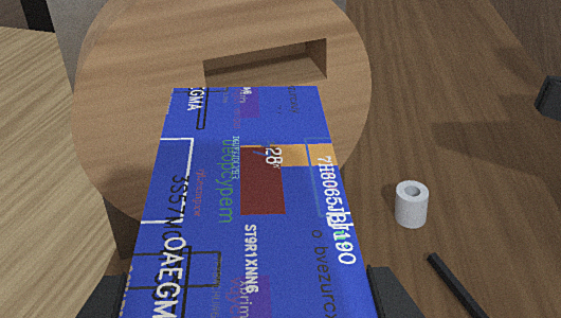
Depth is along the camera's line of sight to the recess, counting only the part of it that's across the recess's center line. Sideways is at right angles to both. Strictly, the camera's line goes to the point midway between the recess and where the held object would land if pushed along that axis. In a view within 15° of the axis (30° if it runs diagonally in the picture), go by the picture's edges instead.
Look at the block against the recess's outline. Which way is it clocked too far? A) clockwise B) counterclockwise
A
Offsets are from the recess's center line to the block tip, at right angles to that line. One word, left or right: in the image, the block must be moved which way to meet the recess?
right
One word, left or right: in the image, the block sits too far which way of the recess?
left
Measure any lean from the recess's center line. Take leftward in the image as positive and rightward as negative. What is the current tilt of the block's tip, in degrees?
-12°
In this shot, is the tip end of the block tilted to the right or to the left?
It's tilted to the right.
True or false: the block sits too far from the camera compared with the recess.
False
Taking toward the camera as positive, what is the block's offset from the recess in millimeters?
11.3 mm
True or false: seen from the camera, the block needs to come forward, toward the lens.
False
